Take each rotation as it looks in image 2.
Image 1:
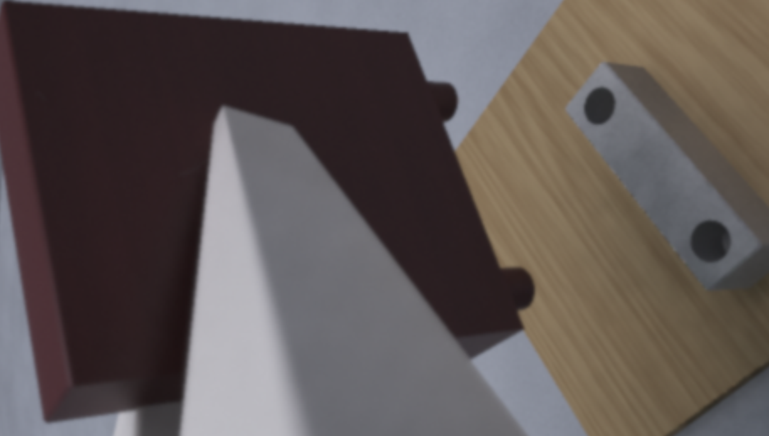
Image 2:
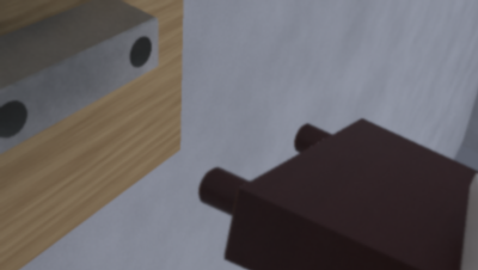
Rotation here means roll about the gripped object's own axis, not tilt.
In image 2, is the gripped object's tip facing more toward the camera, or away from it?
Away

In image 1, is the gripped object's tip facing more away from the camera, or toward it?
Away

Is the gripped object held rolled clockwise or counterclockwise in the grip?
Clockwise

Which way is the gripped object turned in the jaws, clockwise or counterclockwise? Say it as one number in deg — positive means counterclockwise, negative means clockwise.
-14
